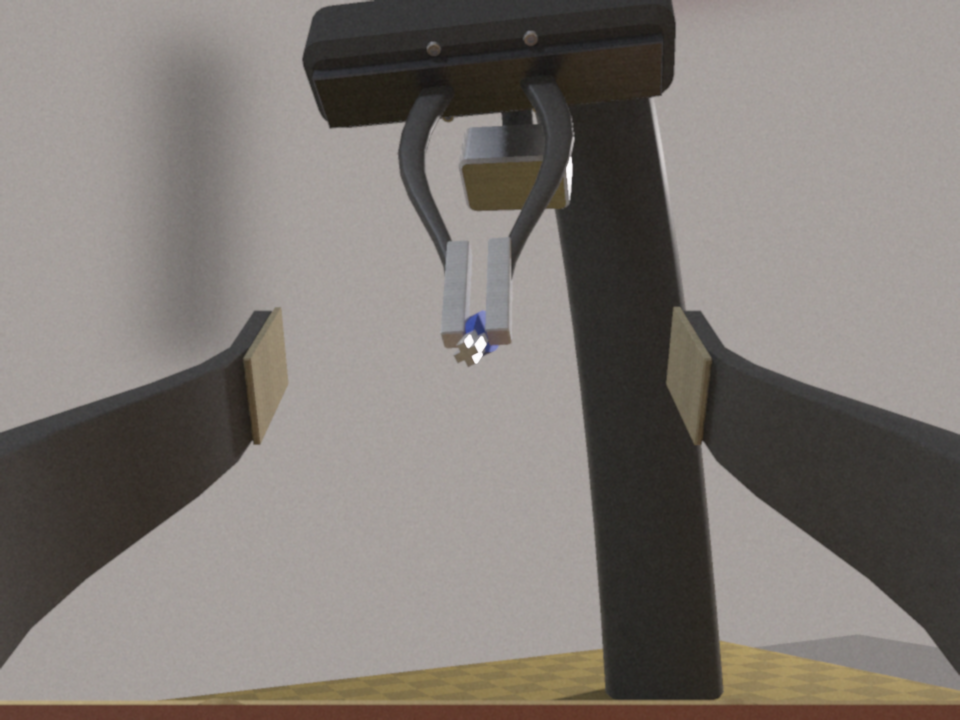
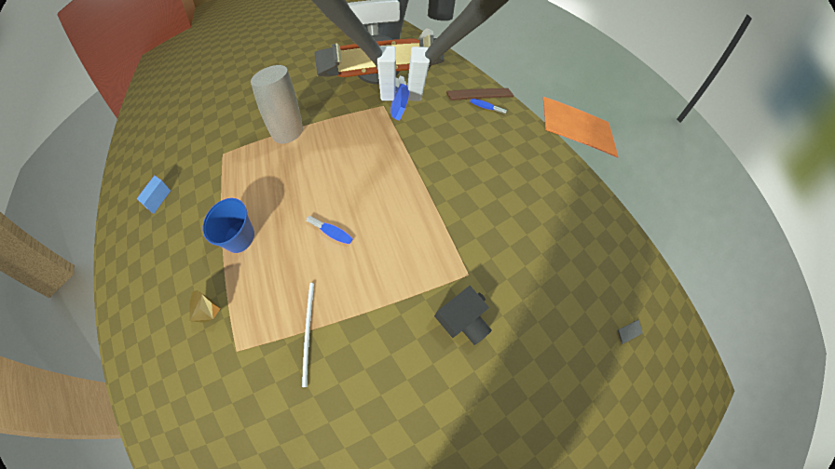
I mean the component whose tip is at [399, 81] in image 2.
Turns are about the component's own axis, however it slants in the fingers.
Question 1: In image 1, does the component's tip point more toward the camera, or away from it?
toward

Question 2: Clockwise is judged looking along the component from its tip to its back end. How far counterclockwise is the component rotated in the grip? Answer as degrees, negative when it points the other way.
22.2
